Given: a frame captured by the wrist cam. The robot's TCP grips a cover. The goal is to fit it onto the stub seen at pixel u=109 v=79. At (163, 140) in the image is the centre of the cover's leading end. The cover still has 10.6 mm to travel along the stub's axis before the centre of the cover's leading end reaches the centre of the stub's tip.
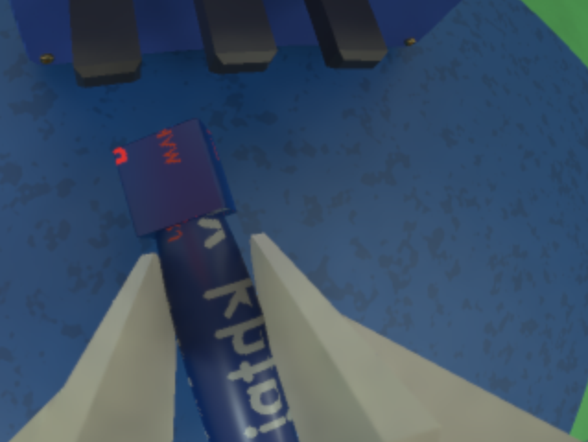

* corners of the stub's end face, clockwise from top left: (83, 77), (134, 71), (133, 82), (85, 88)
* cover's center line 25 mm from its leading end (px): (198, 257)
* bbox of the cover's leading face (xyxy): [110, 115, 211, 161]
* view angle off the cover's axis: 71.6°
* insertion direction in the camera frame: [-0.16, -0.97, 0.16]
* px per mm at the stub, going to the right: 5.2
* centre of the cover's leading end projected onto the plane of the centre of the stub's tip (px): (156, 95)
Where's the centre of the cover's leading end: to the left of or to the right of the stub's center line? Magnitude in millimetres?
9.0 mm right
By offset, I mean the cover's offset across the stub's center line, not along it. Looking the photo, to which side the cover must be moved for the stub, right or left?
Left
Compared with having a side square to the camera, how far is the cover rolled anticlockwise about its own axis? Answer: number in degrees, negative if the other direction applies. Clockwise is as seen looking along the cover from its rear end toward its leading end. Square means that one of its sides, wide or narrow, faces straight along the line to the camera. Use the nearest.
13.4
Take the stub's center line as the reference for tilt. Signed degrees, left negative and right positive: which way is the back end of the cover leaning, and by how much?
+7.2°
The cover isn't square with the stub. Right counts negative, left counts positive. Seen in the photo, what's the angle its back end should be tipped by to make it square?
7.2°
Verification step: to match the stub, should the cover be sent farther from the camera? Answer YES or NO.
NO
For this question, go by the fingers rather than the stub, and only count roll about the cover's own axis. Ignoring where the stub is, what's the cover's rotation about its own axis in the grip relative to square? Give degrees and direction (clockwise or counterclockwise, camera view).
11.7° counterclockwise
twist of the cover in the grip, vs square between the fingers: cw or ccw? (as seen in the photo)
ccw
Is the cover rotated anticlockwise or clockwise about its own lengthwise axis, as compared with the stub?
anticlockwise
